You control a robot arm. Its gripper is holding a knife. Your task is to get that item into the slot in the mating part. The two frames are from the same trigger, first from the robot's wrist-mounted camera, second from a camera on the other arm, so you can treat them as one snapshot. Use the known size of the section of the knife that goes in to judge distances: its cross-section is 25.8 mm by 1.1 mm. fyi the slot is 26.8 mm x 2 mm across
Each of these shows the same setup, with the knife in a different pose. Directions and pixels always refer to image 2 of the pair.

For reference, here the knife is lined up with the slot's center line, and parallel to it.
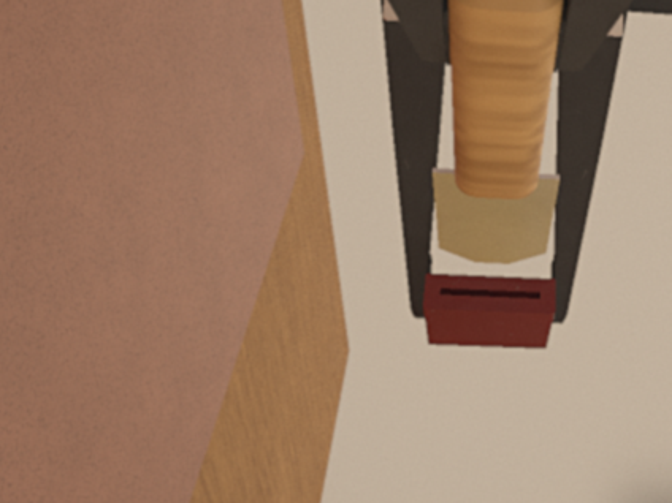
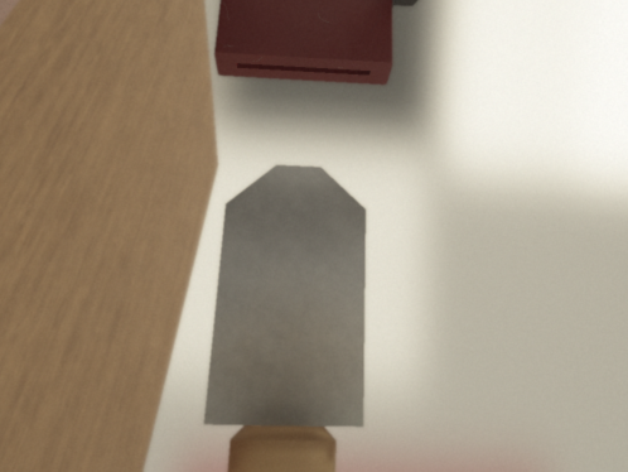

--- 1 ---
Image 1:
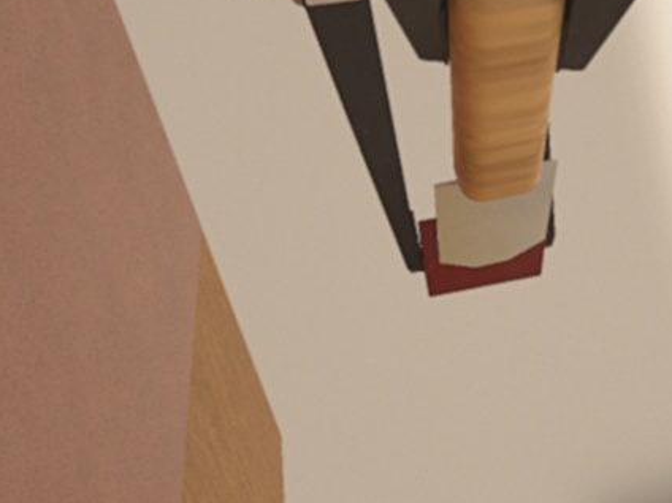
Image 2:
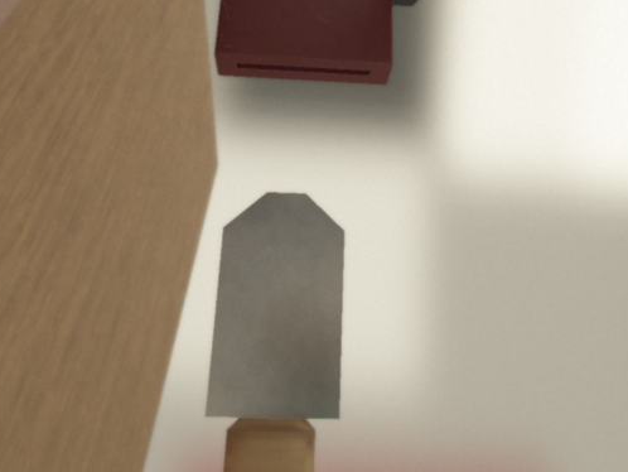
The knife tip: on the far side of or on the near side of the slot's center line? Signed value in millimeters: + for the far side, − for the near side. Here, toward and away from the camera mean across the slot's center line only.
21
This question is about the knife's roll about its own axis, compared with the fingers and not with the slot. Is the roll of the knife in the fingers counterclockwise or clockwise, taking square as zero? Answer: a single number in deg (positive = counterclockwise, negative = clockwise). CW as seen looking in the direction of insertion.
17
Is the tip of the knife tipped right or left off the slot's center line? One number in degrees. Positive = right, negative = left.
0
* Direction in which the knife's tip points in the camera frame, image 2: [0.02, -0.93, 0.38]
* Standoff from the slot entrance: 19 mm

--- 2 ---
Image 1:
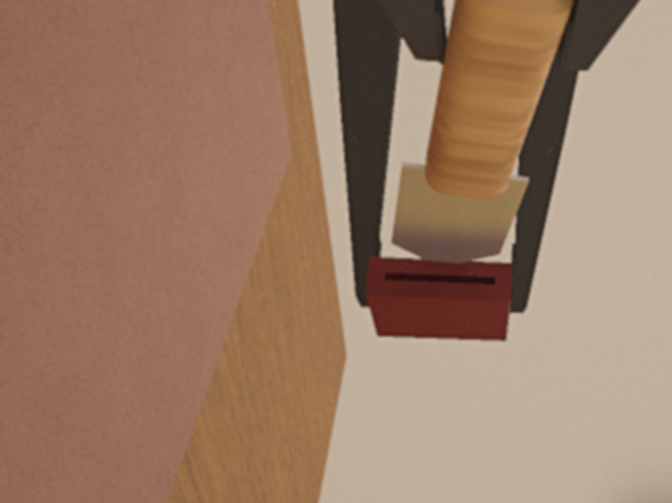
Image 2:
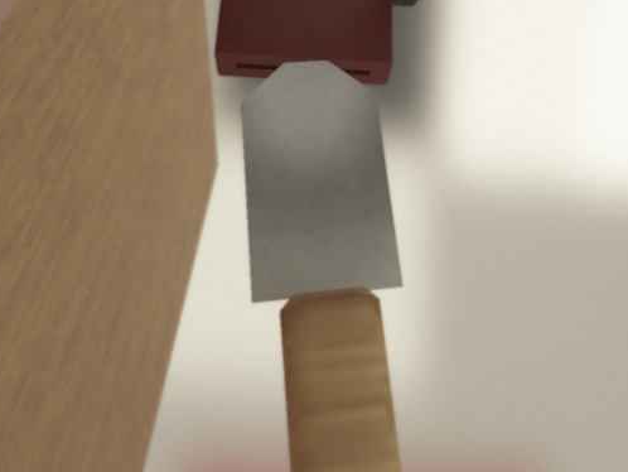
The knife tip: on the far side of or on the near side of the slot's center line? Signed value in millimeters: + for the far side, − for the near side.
-5
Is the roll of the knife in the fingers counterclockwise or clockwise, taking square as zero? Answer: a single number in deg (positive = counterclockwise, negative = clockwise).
0
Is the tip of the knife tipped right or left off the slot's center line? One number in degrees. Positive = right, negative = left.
-8
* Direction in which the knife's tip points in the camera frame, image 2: [-0.12, -0.91, 0.41]
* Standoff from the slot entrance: 1 mm
